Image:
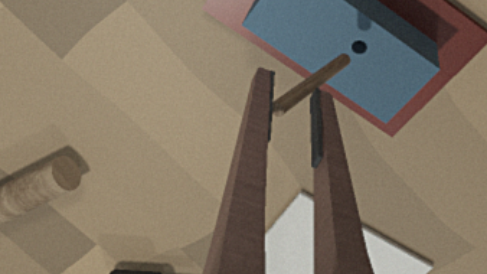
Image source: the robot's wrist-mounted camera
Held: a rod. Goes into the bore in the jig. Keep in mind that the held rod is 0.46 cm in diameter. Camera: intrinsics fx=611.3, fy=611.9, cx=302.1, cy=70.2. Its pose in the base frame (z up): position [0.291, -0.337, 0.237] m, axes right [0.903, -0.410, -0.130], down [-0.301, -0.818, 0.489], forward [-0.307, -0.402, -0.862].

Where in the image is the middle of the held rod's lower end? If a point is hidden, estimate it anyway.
(344, 59)
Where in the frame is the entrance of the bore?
(359, 47)
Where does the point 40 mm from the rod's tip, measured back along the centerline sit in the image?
(287, 101)
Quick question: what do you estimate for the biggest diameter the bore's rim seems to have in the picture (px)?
16 px
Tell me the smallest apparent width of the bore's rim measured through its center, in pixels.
14 px
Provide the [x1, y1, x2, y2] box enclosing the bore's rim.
[351, 40, 367, 54]
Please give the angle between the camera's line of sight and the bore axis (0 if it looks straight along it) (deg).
27°
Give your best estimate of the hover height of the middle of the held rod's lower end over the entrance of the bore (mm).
16.5 mm
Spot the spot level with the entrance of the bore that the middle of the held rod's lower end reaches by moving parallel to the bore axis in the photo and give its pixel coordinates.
(347, 37)
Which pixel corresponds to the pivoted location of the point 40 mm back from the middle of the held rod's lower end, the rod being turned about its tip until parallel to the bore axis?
(334, 127)
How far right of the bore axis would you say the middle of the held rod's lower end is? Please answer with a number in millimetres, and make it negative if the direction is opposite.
-4.6
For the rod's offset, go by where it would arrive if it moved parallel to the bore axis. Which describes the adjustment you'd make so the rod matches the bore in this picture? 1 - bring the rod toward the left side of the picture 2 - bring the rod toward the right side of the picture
2
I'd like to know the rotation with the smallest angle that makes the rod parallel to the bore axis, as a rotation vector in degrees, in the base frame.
[16, 15, 0]
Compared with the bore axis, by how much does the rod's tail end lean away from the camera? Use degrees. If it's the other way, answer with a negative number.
-7
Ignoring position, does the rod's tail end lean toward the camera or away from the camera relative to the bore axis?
toward
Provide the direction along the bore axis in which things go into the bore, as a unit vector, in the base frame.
[0.00, 0.00, -1.00]
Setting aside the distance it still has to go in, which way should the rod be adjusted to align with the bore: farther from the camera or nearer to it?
Farther
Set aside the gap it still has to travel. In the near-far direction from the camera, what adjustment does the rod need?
Move it farther from the camera.
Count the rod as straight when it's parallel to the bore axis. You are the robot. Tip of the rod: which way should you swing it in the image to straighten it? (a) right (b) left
b
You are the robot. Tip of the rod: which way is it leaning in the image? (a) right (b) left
a
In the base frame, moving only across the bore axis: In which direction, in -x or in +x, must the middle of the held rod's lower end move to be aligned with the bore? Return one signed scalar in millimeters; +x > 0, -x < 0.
2.5
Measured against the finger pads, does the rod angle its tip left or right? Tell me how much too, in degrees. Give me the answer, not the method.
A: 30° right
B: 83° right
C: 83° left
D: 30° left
A
